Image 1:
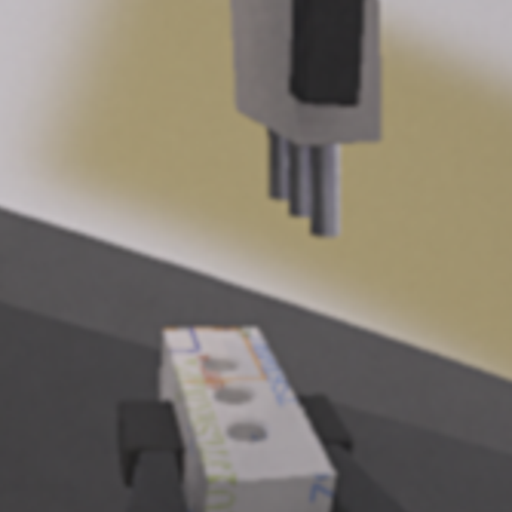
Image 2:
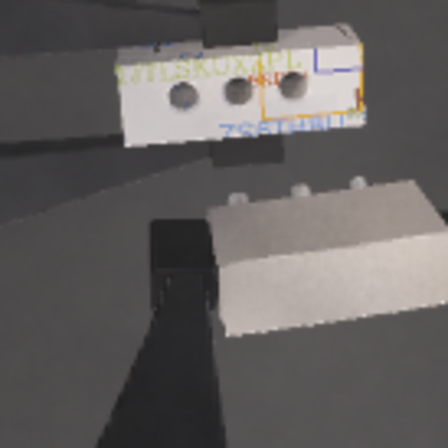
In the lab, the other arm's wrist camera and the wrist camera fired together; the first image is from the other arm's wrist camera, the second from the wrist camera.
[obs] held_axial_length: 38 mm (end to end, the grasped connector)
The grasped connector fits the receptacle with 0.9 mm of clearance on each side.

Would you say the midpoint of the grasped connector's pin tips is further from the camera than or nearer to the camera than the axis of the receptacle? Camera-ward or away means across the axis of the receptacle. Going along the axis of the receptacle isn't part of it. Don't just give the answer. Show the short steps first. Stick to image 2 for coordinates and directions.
Image 2: leading end at [300, 195], receptacle at [238, 92]
Image 1: leading end at [301, 214], receptacle at [232, 393]
Let g be the gap along the axis, d the offset away from image 2's camera, and s the offset to the right in image 2
s ≈ 6.3 mm
In image 2 it looks 22.2 mm out along the axis: 0.35 g + 0.94 d - 0.04 s = 22.2
In image 1 it looks 30.4 mm out along the axis: 0.89 g + 0.19 d + 0.42 s = 30.4
Solving: g = 28.3 mm, d = 13.3 mm
So: Further
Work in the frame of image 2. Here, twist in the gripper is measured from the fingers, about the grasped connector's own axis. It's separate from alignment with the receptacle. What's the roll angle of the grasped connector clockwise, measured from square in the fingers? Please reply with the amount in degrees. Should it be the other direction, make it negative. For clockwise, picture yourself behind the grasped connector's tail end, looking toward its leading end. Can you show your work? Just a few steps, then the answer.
Across its leading end, its midline runs from [227, 205] to [371, 185]
Square in the fingers, that would run from [227, 197] to [371, 193]
So it's rolled about 7° anticlockwise
So: -7
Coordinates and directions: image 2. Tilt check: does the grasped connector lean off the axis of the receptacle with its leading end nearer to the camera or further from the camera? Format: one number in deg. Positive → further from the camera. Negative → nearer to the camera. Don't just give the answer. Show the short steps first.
Leading end at [300, 195]
30 mm back along its center line: [329, 264]
If it were straight, that would be at [324, 275]
The difference has a component of 9.4 px nearer to the camera
At about 5.13 px/mm, that's 9.4 / 5.13 = 1.8 mm
Its tail end leans asin(1.8 / 30) = 3° that way, so its leading end points further from the camera
So: 3
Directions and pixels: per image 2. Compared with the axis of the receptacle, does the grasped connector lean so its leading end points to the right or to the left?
Left
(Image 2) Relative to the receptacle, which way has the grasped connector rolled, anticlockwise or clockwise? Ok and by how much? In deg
2° anticlockwise
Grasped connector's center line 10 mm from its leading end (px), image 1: [301, 155]
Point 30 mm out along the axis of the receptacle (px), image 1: [244, 219]
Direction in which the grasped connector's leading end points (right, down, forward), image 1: [0.09, 0.93, 0.34]
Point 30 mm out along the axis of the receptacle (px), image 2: [251, 146]
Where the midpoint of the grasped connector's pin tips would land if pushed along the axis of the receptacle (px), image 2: [282, 139]
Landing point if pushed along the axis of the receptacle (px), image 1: [287, 368]
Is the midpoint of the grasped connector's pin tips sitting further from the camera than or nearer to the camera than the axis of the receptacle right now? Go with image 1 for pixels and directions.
Further
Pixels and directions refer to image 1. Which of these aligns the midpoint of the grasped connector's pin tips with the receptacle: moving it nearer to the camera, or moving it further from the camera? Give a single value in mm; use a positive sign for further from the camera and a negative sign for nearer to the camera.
-11.7
